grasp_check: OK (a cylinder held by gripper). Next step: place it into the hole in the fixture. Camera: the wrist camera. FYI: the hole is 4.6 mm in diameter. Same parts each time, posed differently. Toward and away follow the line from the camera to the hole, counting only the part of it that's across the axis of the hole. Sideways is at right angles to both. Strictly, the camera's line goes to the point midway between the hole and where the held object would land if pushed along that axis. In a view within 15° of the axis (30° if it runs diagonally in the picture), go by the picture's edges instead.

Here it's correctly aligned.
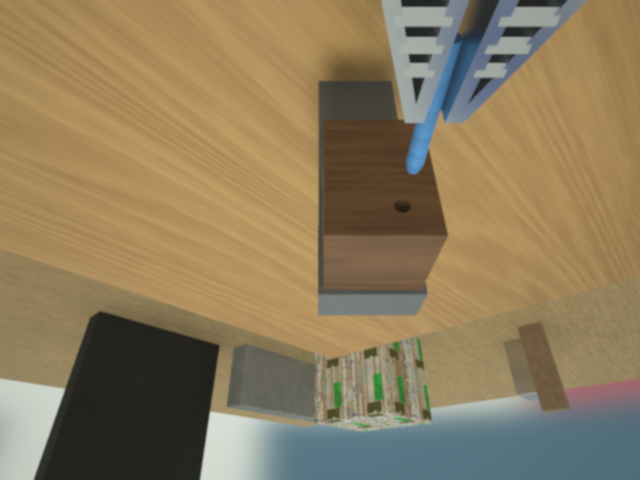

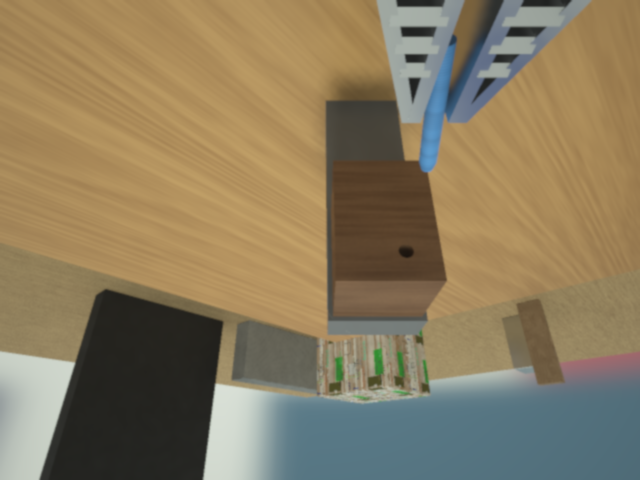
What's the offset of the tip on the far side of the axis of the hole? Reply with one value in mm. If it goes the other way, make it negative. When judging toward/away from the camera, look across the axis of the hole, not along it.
7

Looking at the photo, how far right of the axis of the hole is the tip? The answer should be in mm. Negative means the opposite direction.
-3

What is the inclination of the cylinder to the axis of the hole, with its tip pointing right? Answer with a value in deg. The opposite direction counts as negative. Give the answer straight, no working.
8
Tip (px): (426, 167)
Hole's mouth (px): (406, 251)

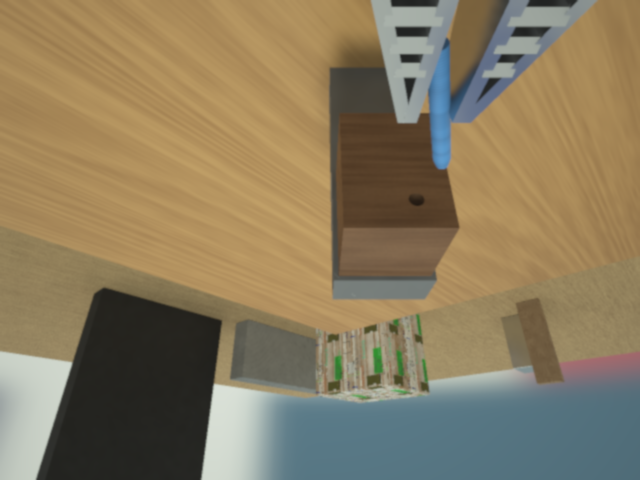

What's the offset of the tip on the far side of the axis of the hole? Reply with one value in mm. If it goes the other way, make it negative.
-2

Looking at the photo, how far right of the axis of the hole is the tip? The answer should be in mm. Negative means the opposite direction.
3

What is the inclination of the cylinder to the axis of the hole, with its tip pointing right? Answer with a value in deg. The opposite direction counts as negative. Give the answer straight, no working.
15
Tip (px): (442, 164)
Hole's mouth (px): (416, 199)

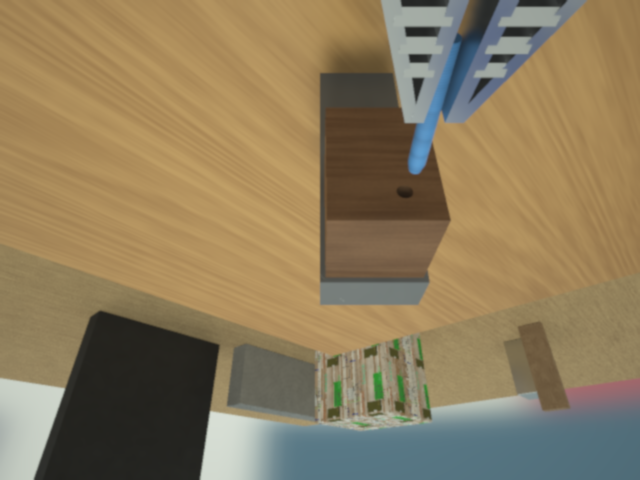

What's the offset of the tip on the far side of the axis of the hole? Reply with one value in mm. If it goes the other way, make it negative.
-3

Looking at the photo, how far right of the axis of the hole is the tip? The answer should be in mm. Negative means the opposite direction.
1

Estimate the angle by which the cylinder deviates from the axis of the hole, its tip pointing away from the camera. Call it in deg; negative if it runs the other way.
0

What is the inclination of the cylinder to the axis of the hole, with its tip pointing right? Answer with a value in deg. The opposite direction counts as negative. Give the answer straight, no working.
1
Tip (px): (414, 169)
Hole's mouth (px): (404, 191)
